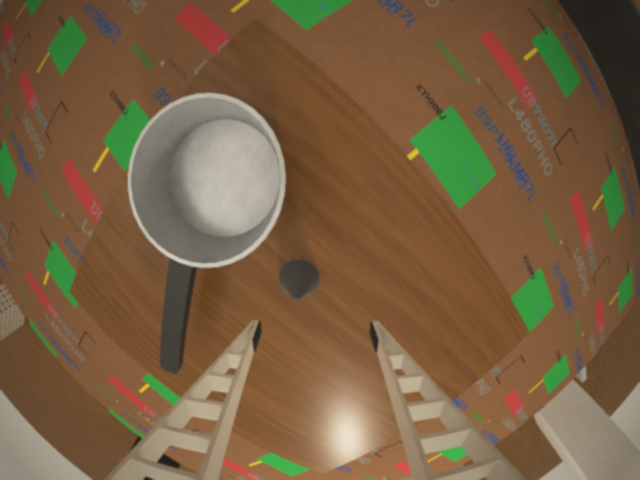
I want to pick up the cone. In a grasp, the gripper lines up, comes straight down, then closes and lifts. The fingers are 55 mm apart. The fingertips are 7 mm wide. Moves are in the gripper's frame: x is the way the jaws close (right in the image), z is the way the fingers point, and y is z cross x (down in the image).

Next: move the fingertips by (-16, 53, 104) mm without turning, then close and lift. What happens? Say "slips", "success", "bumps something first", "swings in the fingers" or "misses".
misses

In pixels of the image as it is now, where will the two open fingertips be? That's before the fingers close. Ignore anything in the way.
(268, 313) and (328, 314)

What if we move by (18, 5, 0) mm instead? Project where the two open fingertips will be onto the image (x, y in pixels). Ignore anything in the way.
(297, 335) and (402, 333)

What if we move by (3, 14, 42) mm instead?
(278, 309) and (360, 310)

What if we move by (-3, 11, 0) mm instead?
(257, 342) and (361, 343)

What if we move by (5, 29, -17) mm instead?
(271, 389) and (379, 388)
